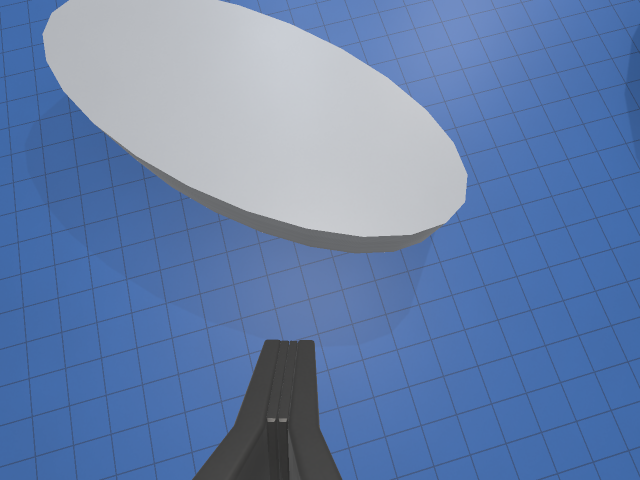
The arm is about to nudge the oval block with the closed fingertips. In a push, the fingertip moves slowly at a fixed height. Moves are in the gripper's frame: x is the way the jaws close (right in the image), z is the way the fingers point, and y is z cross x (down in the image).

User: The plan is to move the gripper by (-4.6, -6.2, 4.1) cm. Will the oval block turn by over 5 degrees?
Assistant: Yes.

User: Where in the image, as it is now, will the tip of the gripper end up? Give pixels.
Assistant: (170, 147)

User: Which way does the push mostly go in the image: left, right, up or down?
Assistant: up

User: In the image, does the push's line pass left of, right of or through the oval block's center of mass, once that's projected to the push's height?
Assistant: Left of it

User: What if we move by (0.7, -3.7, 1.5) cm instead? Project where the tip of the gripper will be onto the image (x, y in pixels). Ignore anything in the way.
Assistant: (314, 240)

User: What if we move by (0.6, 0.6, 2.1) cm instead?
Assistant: (310, 343)
